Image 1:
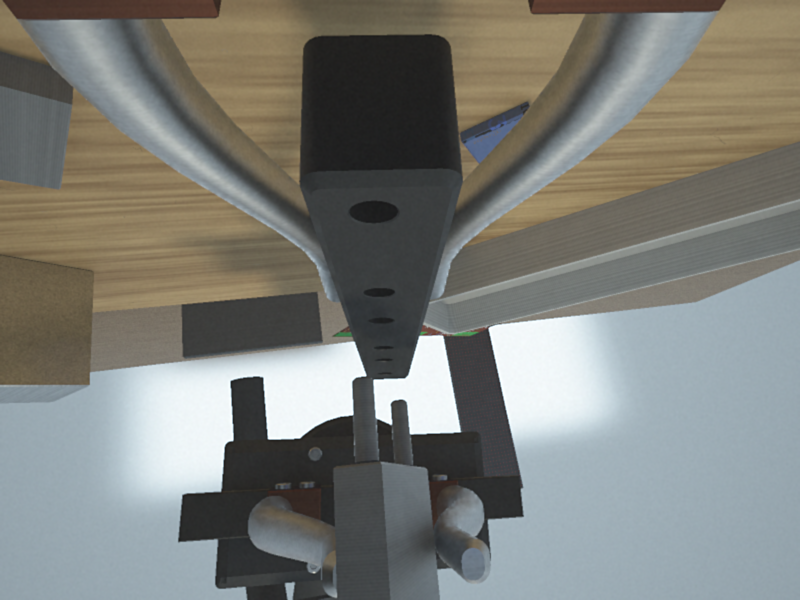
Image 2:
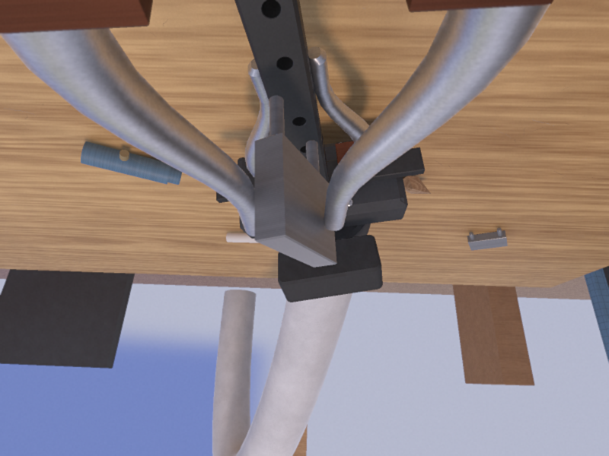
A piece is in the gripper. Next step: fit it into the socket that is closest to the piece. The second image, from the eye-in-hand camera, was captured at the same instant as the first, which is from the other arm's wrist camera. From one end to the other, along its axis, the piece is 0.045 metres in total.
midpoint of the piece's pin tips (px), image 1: [382, 390]
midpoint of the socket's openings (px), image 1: [382, 336]
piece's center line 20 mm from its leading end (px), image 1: [389, 489]
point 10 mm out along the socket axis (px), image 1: [383, 381]
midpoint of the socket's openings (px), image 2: [292, 95]
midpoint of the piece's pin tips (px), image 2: [295, 122]
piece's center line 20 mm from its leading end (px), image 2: [298, 177]
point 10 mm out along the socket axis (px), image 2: [294, 118]
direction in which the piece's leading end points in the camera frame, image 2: [-0.05, -0.95, 0.31]
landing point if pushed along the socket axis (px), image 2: [293, 95]
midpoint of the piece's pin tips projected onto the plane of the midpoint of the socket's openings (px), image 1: [381, 336]
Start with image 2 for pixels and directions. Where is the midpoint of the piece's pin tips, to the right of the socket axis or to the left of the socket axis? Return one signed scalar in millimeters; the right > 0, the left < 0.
0.2
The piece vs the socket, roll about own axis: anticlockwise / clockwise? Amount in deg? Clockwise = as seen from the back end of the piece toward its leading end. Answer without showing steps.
16° anticlockwise
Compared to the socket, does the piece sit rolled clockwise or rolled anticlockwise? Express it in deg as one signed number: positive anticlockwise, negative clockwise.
16
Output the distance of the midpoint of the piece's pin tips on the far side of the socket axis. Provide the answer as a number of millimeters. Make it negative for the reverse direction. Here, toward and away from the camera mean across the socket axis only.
-0.2
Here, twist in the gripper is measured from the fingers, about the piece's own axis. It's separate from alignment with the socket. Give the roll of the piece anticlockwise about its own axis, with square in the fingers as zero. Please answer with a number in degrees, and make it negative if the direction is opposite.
24
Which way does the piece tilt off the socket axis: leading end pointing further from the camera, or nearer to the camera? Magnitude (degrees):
6° nearer
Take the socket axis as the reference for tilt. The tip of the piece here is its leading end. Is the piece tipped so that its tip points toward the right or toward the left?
Its tip points toward the right.
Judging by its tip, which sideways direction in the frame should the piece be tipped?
Left
